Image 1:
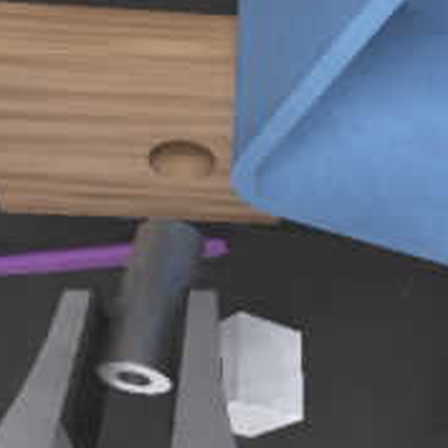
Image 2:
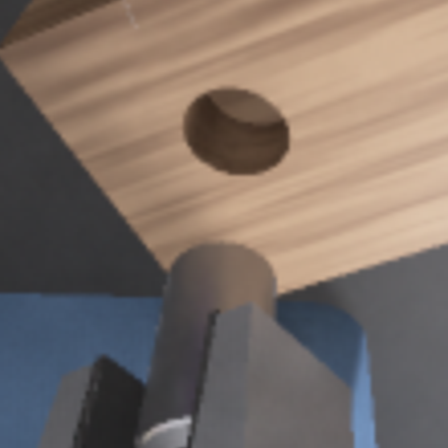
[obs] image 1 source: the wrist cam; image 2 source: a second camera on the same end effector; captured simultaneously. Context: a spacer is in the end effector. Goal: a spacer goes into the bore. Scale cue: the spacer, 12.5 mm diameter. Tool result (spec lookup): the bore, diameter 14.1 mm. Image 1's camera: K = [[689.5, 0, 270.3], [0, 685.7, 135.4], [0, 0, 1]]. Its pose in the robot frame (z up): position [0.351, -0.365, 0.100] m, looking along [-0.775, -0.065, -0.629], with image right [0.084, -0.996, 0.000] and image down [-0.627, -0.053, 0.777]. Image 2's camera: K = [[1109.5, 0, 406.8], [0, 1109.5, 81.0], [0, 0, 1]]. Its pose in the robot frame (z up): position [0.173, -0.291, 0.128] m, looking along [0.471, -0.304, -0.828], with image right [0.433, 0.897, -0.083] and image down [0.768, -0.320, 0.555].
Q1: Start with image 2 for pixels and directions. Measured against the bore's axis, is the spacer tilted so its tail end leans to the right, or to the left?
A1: Right
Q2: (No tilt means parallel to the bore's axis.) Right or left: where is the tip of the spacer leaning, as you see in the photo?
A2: left
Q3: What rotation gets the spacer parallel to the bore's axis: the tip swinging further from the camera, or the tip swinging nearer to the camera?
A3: Nearer
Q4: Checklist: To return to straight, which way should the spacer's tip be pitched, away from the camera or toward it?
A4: The tip should be pitched 5° toward the camera.
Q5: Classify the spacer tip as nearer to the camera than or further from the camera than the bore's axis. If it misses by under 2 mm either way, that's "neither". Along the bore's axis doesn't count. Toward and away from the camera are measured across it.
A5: Further
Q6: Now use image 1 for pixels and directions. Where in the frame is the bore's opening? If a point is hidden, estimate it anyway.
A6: [182, 161]
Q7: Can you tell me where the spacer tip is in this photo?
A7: [171, 238]
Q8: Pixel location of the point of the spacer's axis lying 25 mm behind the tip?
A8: [135, 373]
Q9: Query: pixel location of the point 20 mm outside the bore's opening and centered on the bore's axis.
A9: [173, 246]
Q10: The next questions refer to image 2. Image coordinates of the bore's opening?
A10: [236, 132]
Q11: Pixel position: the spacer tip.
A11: [222, 283]
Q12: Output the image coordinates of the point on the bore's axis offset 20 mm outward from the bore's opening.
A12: [199, 237]
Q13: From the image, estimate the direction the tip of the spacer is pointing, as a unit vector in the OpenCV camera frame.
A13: [-0.05, -0.52, 0.85]
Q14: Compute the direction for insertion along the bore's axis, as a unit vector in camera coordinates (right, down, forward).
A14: [0.08, -0.55, 0.83]
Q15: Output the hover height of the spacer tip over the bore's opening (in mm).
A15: 21.7 mm
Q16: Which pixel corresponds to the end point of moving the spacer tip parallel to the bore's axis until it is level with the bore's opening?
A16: [258, 166]
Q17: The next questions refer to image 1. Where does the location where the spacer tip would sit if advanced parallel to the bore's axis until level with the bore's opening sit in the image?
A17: [181, 143]
